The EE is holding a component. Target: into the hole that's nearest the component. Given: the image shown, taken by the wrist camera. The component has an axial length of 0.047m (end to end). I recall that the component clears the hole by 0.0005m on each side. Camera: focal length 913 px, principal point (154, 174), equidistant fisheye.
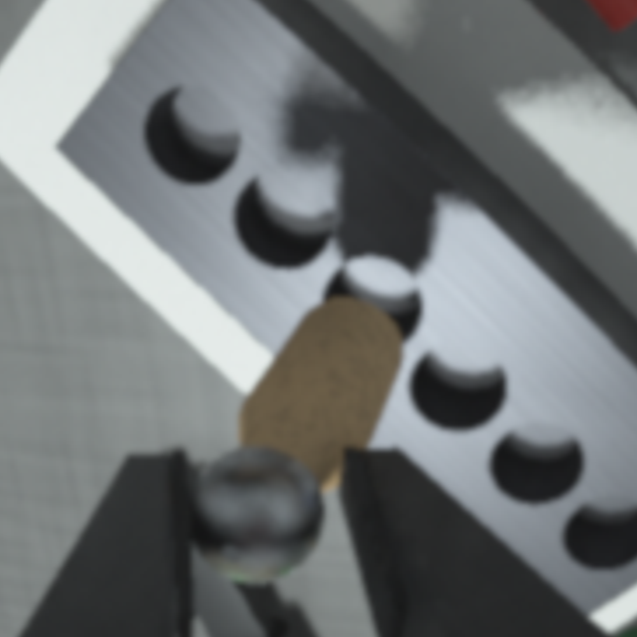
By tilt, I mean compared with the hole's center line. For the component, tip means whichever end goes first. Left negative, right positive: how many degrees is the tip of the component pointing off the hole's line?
2°
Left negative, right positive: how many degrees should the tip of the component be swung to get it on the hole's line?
-2°
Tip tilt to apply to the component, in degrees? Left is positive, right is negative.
+2°
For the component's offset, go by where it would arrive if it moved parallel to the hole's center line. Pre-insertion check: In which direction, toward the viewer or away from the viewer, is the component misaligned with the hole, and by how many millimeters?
Toward the viewer, 3.0 mm
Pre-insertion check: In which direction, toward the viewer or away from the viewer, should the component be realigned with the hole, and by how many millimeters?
Away from the viewer, 3.0 mm
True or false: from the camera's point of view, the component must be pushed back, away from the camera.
True
